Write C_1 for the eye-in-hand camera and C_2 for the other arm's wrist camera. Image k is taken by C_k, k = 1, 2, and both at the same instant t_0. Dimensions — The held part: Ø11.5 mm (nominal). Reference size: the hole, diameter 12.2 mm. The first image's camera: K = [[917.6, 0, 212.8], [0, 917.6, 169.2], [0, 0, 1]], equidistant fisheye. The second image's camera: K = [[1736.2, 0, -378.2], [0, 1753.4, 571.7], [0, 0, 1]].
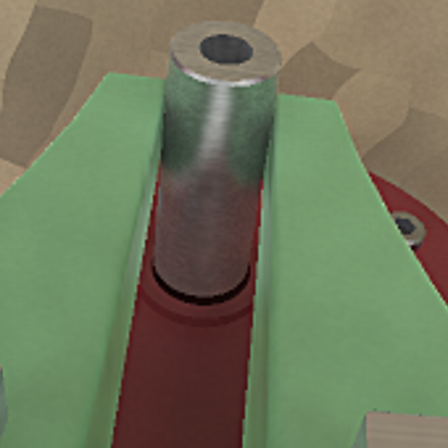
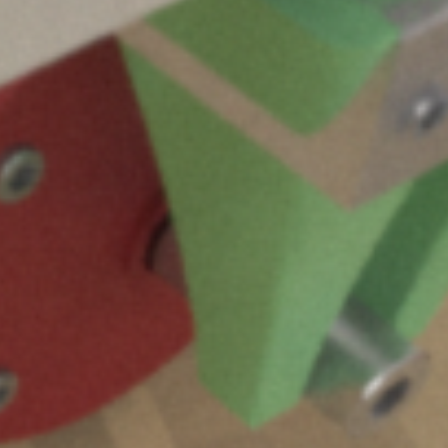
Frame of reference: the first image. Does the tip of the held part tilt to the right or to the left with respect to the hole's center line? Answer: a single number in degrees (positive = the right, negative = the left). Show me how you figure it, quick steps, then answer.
Tip at (200, 260)
30 mm back along its center line: (225, 55)
If it were straight, that would be at (226, 55)
The difference has a component of 1.0 px to the left
At about 9.99 px/mm, that's 1.0 / 9.99 = 0.1 mm
Its rear end leans asin(0.1 / 30) = 0° that way
Answer: 0

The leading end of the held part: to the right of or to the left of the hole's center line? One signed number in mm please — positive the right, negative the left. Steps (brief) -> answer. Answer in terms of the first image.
Tip at (200, 260), hole at (201, 267)
Gap along the axis ≈ 1.2 mm
Pushed straight in, it lands at (200, 267)
Its miss has a component of 0.9 px to the left
Scale that way ≈ 8.17 px/mm
Offset = 0.9 / 8.17 = 0.1 mm
Answer: -0.1
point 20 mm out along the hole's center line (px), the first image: (216, 141)
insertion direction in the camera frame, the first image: [-0.09, 0.75, 0.66]
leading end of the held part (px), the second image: (193, 236)
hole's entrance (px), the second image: (185, 231)
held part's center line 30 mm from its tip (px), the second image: (385, 394)
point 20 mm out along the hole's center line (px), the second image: (308, 333)
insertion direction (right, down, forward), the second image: [-0.50, -0.66, 0.55]
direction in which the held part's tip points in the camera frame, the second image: [-0.50, -0.66, 0.56]
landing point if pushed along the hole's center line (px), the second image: (185, 230)

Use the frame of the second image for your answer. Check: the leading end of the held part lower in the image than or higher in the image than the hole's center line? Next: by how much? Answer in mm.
higher, 0.1 mm

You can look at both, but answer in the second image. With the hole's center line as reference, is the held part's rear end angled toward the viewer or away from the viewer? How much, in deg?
0°
